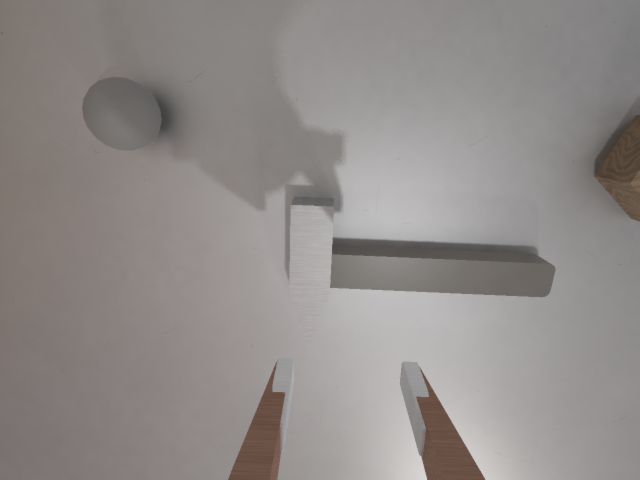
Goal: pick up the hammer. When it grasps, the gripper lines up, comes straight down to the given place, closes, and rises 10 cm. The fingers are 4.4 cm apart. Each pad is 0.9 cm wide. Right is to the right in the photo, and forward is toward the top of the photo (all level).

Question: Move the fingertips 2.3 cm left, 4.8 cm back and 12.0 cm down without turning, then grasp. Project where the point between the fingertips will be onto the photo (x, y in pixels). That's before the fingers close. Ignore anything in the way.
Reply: (308, 324)

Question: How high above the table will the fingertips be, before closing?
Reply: 1.7 cm

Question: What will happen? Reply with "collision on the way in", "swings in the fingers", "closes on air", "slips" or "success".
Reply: swings in the fingers
